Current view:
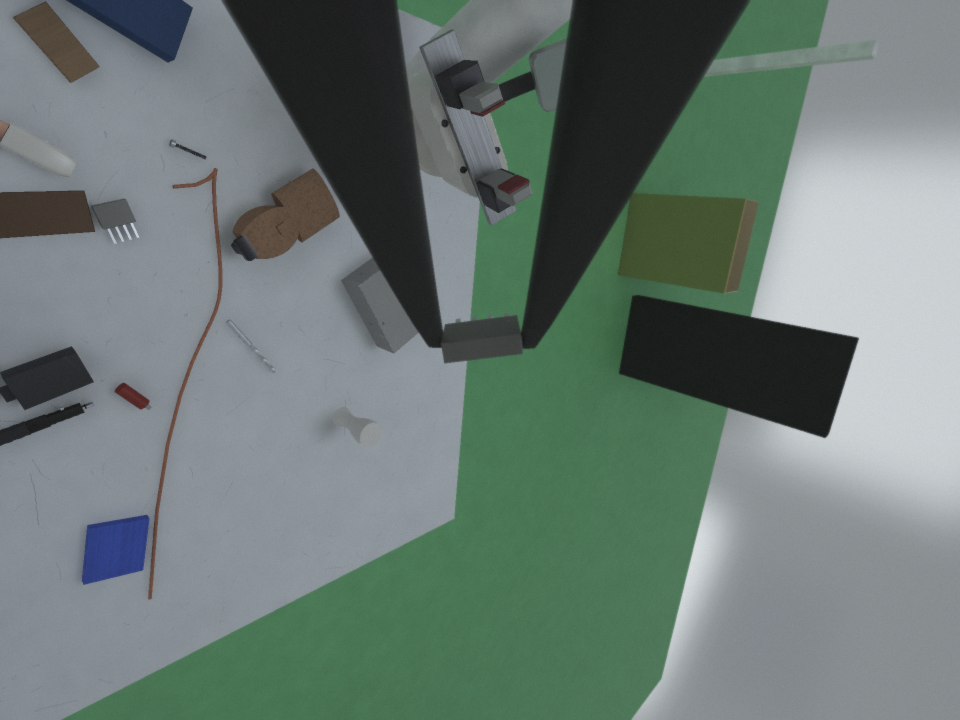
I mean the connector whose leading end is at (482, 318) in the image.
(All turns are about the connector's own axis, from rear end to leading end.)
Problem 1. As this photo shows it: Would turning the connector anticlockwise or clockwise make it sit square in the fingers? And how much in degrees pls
8° clockwise
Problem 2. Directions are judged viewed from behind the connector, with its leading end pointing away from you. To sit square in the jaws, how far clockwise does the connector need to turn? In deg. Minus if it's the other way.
8
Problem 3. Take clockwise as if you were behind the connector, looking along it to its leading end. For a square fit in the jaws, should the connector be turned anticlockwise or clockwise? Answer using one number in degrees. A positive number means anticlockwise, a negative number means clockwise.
-8
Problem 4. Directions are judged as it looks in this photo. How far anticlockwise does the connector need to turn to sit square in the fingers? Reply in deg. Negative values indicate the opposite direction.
-8
